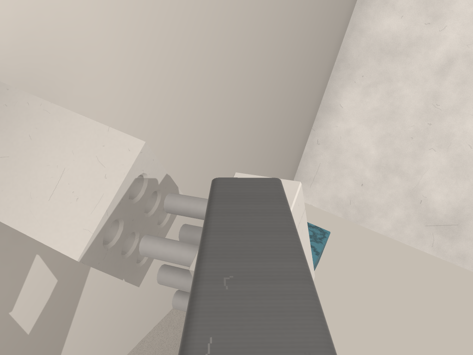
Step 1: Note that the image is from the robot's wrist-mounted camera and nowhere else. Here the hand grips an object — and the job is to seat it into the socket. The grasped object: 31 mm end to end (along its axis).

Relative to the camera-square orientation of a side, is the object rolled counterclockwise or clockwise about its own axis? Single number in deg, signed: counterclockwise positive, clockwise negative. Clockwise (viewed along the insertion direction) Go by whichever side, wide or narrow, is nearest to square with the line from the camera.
-28
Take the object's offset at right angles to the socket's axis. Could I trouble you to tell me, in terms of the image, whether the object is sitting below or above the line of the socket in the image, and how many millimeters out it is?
Below, 3.2 mm
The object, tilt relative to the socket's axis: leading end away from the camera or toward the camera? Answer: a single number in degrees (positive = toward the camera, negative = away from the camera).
-10
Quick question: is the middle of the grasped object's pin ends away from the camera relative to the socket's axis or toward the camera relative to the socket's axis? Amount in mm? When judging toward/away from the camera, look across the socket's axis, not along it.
Toward, 4.1 mm
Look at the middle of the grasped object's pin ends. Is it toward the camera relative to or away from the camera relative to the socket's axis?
Toward
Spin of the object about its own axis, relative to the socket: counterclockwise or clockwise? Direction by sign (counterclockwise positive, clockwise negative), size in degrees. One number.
-19
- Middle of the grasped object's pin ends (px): (173, 253)
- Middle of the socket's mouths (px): (141, 223)
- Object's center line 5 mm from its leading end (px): (191, 257)
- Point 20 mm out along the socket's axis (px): (210, 255)
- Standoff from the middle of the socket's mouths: 12.4 mm
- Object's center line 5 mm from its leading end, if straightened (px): (191, 261)
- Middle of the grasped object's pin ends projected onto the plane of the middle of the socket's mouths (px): (130, 232)
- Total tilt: 15 degrees
